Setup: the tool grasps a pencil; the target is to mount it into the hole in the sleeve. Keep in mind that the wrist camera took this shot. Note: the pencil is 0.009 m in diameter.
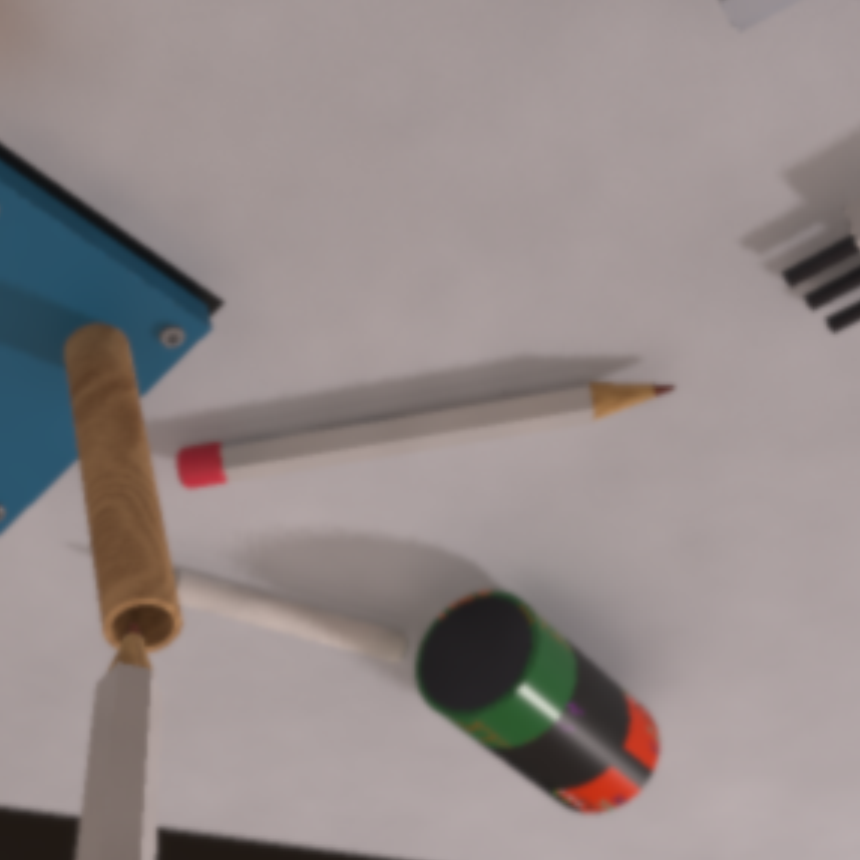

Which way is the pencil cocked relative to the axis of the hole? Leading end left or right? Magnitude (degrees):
7° right

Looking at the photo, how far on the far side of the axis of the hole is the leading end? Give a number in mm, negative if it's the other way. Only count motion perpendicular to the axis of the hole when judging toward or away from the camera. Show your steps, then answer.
Leading end at [134, 625], hole at [142, 626]
Gap along the axis ≈ 8.1 mm
Pushed straight in, it lands at [127, 585]
Its miss has a component of 43.0 px toward the camera
Scale that way ≈ 4.68 px/mm
Offset = 43.0 / 4.68 = 9.2 mm
=> -9.2

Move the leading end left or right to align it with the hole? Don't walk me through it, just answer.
Right

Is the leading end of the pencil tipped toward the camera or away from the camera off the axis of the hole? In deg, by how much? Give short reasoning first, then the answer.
Leading end at [134, 625]
30 mm back along its center line: [124, 756]
If it were straight, that would be at [161, 796]
The difference has a component of 37.6 px toward the camera
At about 4.9 px/mm, that's 37.6 / 4.9 = 7.7 mm
Its tail end leans asin(7.7 / 30) = 15° that way, so its leading end points away from the camera
=> 15° away
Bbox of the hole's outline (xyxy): [111, 604, 174, 648]
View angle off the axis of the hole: 47°
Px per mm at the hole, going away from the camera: 4.5
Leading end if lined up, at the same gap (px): [149, 666]
